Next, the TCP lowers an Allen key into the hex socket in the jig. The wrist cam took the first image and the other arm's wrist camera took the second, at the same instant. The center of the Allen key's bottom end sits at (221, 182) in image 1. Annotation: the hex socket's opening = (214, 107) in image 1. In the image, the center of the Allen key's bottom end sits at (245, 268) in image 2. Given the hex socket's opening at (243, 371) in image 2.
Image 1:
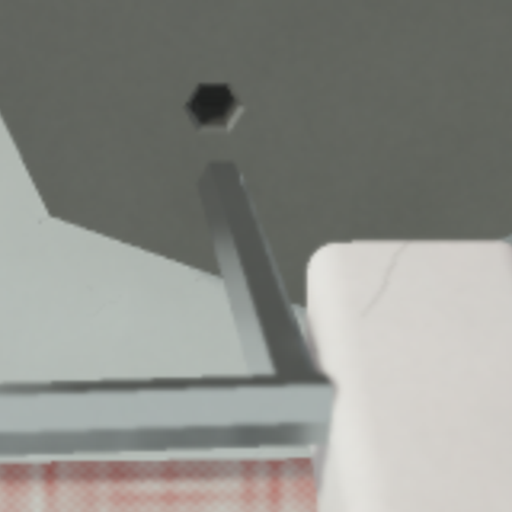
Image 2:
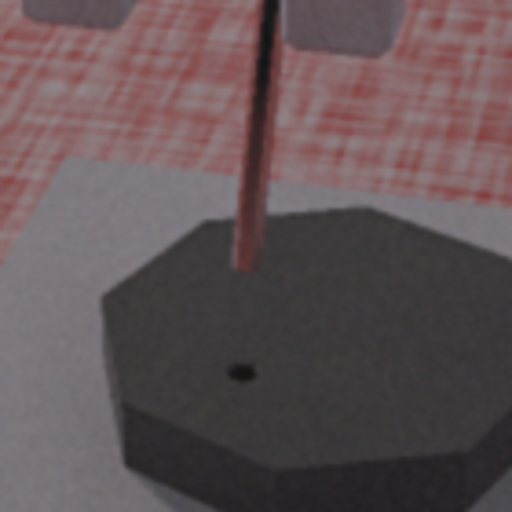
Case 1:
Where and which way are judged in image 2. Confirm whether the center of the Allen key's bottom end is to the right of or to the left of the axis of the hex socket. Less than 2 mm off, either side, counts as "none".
none

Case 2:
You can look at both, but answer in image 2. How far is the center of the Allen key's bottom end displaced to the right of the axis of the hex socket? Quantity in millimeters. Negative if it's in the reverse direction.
0.2
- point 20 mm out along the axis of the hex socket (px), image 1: (223, 223)
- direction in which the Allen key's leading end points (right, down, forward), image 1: [-0.07, -0.13, 0.99]

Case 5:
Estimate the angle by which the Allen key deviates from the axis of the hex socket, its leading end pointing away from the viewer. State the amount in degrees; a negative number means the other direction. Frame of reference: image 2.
-10.7

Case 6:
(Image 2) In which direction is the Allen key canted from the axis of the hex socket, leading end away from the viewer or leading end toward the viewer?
toward
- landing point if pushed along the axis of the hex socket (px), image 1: (214, 99)

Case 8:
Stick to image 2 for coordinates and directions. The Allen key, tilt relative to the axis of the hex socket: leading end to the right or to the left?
left

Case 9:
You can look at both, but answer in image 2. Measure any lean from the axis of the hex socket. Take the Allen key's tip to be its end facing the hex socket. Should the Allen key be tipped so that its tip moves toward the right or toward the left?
Its tip should move toward the right.
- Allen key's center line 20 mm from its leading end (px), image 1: (246, 261)
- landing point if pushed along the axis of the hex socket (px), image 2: (244, 368)

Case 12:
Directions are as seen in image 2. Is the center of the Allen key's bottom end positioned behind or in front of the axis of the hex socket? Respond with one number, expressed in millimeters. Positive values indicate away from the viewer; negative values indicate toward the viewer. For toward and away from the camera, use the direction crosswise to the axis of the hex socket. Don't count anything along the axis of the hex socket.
0.7
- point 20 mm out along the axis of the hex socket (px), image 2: (244, 235)
